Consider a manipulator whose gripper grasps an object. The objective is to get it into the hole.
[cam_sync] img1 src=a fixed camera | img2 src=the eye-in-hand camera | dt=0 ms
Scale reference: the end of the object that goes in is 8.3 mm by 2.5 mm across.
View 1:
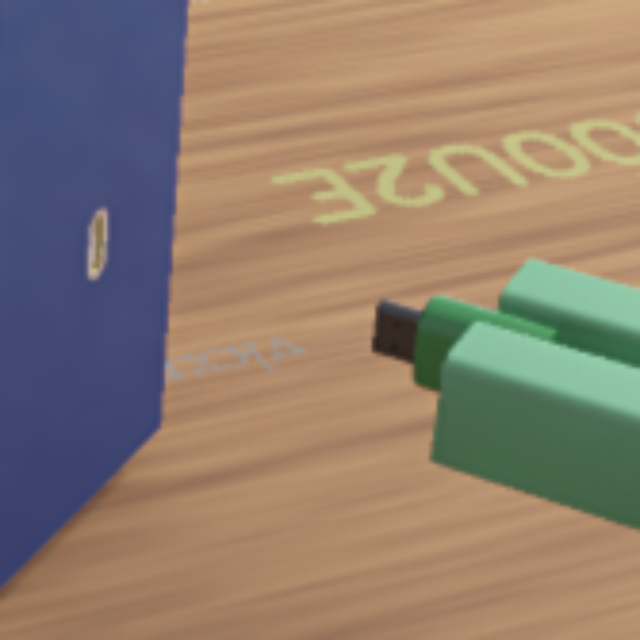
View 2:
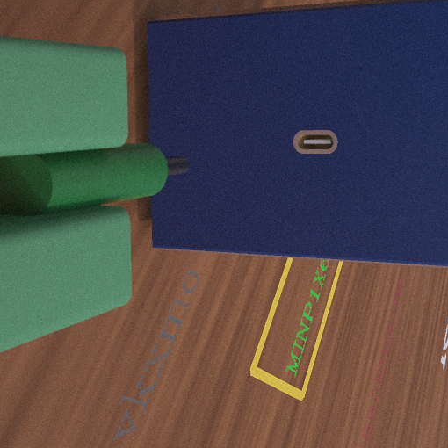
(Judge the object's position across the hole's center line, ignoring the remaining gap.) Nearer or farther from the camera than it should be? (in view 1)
farther
